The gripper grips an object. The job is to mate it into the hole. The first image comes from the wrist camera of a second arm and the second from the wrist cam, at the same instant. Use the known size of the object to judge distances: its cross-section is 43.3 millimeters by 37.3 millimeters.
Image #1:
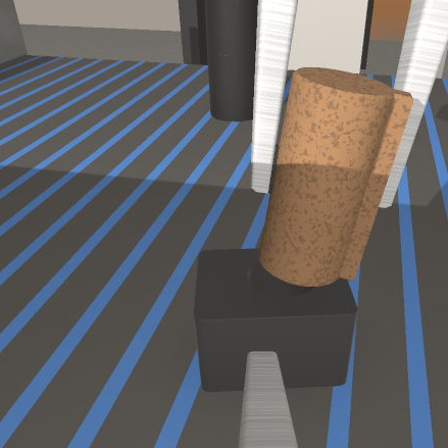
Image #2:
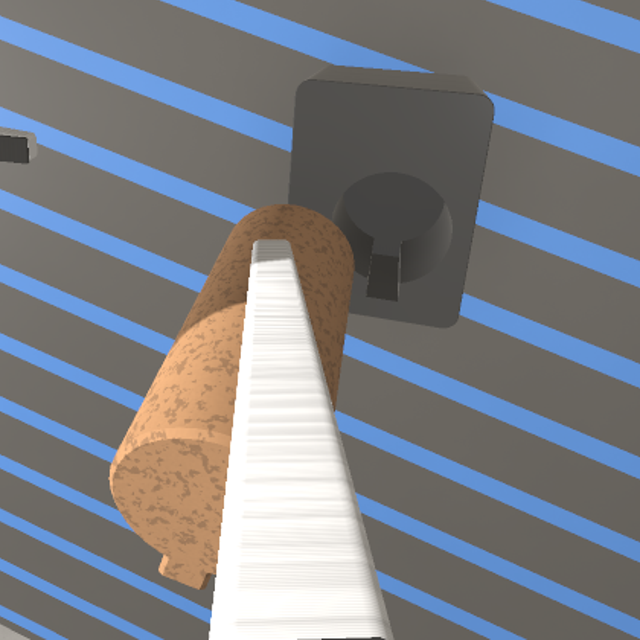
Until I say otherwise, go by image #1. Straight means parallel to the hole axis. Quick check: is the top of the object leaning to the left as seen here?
No.

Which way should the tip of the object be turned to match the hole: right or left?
Right

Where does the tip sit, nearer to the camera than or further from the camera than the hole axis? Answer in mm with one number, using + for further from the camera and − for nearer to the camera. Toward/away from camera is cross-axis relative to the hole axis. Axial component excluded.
-27

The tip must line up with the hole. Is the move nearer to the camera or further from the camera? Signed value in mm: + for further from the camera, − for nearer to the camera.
27

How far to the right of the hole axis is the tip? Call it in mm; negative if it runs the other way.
7

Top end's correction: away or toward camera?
toward

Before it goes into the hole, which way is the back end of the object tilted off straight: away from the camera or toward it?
The back end is tilted 3° away from the camera.

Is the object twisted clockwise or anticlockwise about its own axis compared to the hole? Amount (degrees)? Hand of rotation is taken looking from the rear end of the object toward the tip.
Clockwise, 15°

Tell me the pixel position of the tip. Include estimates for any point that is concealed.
[299, 263]

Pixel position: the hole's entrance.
[283, 273]

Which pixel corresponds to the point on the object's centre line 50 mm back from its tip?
[326, 156]

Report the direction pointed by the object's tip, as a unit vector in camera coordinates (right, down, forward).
[-0.17, 0.82, 0.55]

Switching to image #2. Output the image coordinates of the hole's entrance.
[390, 229]

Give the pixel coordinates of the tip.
[289, 259]

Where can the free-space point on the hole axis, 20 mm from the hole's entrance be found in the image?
[388, 254]

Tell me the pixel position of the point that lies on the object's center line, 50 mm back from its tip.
[248, 388]

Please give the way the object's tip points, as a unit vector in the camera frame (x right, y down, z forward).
[0.20, -0.43, 0.88]

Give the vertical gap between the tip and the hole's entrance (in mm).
26 mm

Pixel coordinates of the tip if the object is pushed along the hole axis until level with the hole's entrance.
[304, 227]

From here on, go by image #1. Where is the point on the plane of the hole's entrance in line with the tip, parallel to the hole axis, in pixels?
[296, 307]
